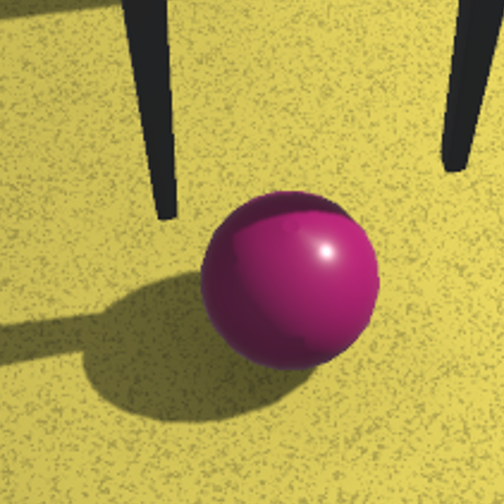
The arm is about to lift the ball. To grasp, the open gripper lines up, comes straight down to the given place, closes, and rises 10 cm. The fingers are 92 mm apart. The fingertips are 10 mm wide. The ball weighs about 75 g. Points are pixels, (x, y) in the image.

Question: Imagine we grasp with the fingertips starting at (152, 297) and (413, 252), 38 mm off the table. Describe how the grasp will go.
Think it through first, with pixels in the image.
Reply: Way in: clear.
The fingers overlap it by 24 mm from their tips.
Width at the pads: 59 mm
Once gripped, the pads press on it about 10° from head-on.
Weight: about 75 g
Center of mass: (289, 280), 3 mm horizontally from the middle of where it's gripped
The pads can hold that.
Answer: It's held firmly, and lifts cleanly.
